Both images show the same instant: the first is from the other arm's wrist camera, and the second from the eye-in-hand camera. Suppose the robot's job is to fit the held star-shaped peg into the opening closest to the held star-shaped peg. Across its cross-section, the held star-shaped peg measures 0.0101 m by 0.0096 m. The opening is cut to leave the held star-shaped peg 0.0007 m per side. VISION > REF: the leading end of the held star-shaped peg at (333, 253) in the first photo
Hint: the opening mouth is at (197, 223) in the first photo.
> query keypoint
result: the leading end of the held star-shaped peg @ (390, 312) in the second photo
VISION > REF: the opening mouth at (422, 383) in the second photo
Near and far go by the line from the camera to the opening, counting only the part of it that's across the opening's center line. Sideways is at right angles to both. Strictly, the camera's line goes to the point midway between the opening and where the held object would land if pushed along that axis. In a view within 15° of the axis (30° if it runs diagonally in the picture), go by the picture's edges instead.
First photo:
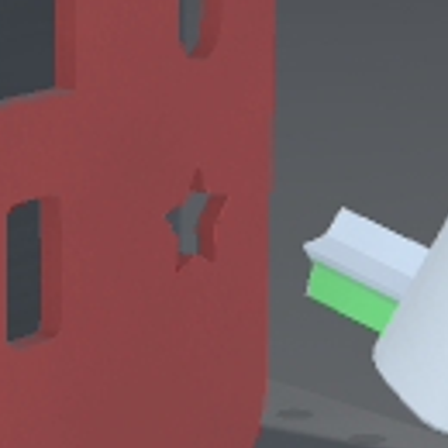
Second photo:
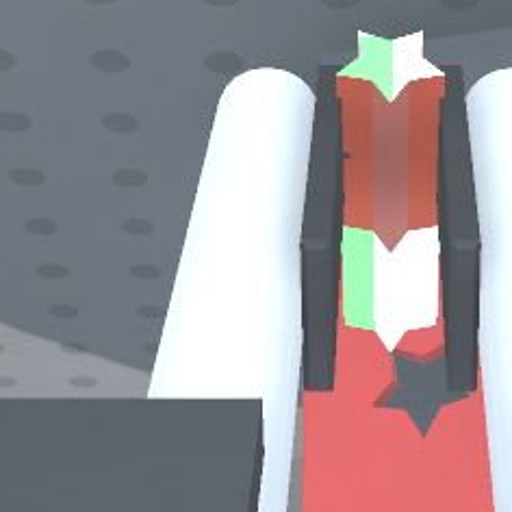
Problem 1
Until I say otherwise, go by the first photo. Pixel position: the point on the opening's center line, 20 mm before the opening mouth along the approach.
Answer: (352, 246)
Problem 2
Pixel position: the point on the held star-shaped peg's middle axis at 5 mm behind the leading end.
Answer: (366, 269)
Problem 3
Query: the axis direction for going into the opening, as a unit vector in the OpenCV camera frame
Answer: [-0.75, -0.17, 0.64]
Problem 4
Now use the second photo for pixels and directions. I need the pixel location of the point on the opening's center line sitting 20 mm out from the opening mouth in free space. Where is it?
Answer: (386, 312)
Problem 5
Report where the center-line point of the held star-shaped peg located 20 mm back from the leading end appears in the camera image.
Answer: (390, 193)
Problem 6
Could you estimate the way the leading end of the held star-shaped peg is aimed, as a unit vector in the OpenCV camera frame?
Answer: [0.00, 0.73, 0.68]
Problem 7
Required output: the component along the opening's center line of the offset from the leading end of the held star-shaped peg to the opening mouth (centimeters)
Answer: 1.77
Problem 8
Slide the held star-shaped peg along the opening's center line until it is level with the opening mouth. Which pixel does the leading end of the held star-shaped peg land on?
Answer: (421, 375)
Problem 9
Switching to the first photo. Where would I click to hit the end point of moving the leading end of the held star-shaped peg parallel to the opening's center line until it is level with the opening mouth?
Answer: (197, 231)
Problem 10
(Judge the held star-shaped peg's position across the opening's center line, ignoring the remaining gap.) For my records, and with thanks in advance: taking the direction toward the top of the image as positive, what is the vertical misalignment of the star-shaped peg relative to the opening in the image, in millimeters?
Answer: -1.0 mm
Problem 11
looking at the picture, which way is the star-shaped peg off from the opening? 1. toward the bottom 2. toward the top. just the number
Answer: 1
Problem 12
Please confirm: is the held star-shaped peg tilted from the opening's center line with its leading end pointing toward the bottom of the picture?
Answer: No
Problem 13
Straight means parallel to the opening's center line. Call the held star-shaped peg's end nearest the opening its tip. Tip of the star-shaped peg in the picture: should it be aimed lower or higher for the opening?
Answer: lower
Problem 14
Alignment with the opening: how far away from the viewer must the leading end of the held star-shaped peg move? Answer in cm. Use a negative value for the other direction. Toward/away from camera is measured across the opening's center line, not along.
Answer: -0.03
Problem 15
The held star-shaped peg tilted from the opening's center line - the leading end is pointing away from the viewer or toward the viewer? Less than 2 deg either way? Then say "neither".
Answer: Away
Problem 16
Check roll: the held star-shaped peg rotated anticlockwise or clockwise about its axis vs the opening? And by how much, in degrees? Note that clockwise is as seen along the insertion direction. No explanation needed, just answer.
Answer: 0 deg
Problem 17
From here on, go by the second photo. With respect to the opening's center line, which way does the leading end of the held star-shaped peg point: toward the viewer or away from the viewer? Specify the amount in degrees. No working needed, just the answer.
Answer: 5 deg toward
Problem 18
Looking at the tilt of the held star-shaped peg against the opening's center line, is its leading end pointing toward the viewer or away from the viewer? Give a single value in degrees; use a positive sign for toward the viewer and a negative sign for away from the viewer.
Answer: 5
